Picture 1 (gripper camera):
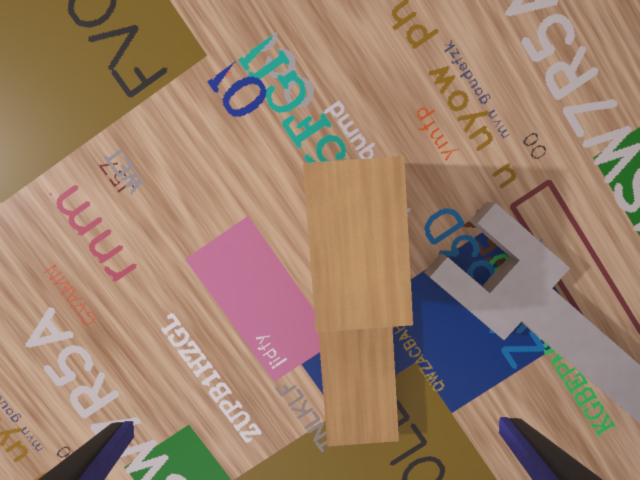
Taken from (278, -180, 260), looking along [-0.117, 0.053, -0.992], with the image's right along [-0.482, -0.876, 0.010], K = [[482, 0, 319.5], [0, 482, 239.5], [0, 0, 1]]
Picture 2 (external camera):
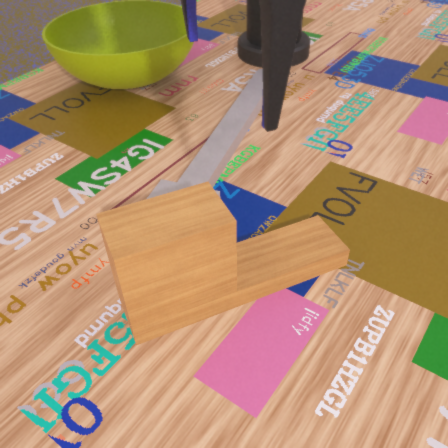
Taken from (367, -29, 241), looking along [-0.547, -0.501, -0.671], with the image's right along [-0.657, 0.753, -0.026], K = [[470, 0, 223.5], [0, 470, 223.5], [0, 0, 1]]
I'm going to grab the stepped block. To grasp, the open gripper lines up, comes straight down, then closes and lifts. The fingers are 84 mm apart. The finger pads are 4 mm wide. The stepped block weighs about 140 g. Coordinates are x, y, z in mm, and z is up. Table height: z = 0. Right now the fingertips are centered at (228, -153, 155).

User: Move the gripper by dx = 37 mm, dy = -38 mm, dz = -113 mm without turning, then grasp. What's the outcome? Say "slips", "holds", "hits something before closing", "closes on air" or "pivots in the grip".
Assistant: holds

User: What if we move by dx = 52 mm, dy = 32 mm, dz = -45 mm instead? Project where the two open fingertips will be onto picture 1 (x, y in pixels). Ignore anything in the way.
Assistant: (14, 264) and (281, 262)

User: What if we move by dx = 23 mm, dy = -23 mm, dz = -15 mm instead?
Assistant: (187, 281) and (519, 278)

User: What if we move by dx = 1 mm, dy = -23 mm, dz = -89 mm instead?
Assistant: (262, 289) and (465, 287)

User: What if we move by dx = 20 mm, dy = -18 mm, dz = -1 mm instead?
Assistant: (159, 316) and (531, 313)

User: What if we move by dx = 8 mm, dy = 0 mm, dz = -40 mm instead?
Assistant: (169, 342) and (439, 339)

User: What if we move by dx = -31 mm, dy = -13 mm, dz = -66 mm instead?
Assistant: (275, 389) and (500, 387)
